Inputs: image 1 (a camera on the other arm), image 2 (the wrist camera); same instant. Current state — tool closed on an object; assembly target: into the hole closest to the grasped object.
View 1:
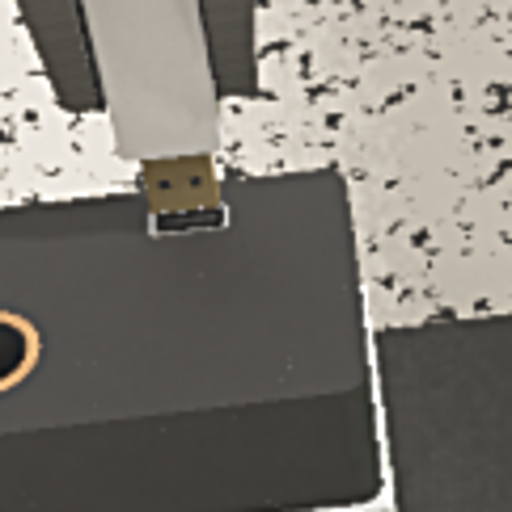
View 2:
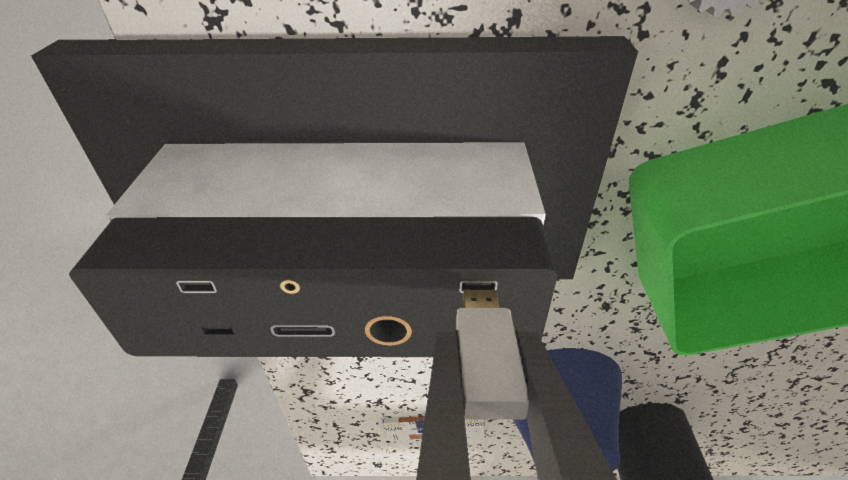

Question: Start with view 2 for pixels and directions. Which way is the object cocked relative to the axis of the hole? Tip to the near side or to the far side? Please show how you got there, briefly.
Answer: If it were straight, the object would be seen about 48° from end-on
It's seen about 40° from end-on
Its tail end leans 48 - 40 = 8° to the near side, so its tip points to the far side
Answer: far side
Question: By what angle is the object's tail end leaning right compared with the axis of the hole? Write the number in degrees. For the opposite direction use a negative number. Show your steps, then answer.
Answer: Tip at (479, 294)
50 mm back along its center line: (496, 409)
If it were straight, that would be at (493, 424)
The difference has a component of 4.5 px right
At about 3.56 px/mm, that's 4.5 / 3.56 = 1.3 mm
Its tail end leans asin(1.3 / 50) = 1° that way, so its tip points left
Answer: +1
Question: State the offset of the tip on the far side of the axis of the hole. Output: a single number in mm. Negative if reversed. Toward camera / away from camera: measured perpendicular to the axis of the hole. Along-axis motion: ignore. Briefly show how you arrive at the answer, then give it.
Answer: View 2: tip at (479, 294), hole at (478, 287)
View 1: tip at (186, 203), hole at (189, 220)
Let g be the gap along the axis, d the offset away from view 2's camera, and s the offset to the right in view 2
s ≈ 0.1 mm
In view 2 it looks 2.6 mm out along the axis: 0.74 g + 0.68 d = 2.6
In view 1 it looks 2.9 mm out along the axis: 0.75 g - 0.66 d = 2.9
Solving: g = 3.7 mm, d = -0.2 mm
Answer: -0.2
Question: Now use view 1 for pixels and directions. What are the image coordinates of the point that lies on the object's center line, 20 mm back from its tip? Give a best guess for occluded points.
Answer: (164, 103)
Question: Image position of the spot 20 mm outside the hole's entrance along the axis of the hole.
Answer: (167, 131)
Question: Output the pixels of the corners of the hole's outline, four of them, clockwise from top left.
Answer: (153, 214), (224, 206), (224, 225), (154, 234)
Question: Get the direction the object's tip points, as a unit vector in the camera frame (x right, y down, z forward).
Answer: [0.08, 0.70, 0.71]
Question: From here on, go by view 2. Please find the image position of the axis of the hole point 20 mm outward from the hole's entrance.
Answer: (482, 330)
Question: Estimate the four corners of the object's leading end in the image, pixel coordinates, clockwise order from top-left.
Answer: (463, 289), (496, 289), (495, 298), (462, 298)
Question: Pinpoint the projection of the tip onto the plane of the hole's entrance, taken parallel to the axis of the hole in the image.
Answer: (478, 286)
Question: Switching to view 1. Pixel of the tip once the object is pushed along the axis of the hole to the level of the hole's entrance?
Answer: (189, 219)
